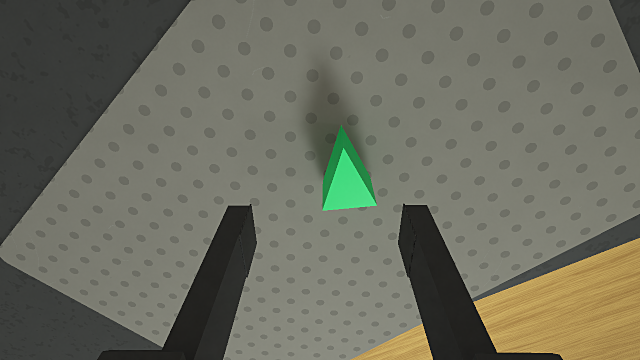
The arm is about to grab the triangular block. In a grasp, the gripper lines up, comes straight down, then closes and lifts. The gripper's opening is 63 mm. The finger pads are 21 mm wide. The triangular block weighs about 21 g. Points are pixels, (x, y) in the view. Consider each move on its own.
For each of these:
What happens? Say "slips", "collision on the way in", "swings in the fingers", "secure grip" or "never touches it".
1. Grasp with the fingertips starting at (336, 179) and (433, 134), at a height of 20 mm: collision on the way in
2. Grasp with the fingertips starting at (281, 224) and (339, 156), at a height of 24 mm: collision on the way in
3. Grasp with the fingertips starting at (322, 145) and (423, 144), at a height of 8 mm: secure grip
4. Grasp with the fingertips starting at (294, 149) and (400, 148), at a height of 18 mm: secure grip
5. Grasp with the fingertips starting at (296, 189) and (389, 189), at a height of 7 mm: secure grip
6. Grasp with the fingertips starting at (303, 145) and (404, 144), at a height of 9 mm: secure grip
